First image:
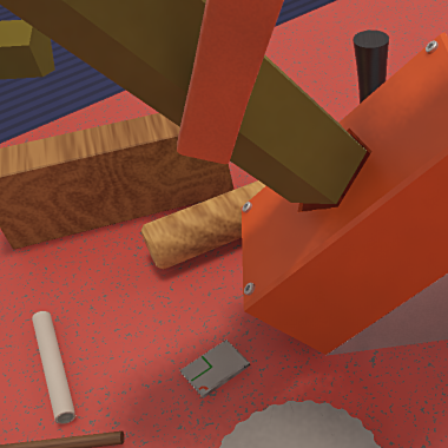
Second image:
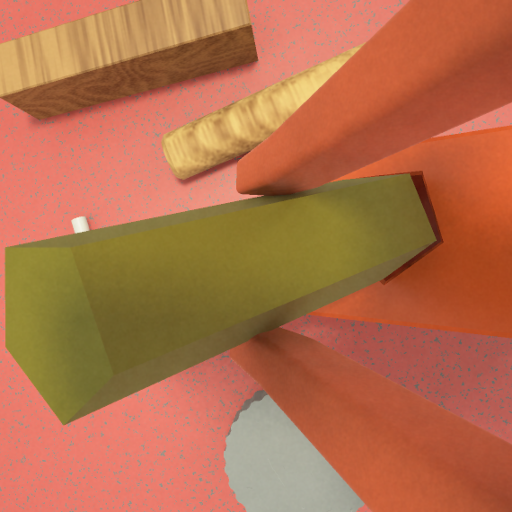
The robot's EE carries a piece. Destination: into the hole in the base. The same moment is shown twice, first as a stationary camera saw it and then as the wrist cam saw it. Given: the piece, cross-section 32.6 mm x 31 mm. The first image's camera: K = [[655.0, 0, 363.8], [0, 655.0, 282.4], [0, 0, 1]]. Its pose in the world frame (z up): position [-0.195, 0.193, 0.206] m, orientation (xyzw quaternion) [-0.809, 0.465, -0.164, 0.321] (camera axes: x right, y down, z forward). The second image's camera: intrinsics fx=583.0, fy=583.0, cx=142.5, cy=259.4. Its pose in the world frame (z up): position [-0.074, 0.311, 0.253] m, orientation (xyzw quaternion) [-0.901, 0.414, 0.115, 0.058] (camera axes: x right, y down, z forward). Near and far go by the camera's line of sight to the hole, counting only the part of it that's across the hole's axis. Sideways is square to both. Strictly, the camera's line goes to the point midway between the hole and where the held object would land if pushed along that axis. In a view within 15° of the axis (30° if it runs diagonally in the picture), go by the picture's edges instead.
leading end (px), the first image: [324, 166]
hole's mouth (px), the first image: [331, 172]
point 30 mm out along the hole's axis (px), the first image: [266, 121]
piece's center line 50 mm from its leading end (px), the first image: [222, 84]
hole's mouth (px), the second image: [385, 224]
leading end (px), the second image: [378, 223]
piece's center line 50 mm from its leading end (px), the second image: [281, 254]
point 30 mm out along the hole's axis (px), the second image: [322, 217]
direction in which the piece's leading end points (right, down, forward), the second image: [0.73, -0.19, 0.65]
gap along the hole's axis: 4 mm
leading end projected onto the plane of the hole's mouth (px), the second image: [386, 223]
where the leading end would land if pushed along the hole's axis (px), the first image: [331, 172]
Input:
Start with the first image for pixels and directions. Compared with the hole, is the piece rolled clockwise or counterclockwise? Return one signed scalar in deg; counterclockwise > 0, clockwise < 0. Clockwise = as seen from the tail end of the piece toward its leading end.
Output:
-1
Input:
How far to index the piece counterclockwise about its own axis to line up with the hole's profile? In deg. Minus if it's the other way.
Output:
1
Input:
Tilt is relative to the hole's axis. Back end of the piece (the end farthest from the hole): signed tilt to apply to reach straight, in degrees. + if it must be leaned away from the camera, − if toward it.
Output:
14°
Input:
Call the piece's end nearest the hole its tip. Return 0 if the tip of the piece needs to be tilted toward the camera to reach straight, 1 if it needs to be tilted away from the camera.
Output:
0
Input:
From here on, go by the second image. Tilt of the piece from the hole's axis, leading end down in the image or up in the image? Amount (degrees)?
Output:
up, 11°
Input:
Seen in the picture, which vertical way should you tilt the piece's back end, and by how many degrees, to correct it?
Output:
Up, 11°
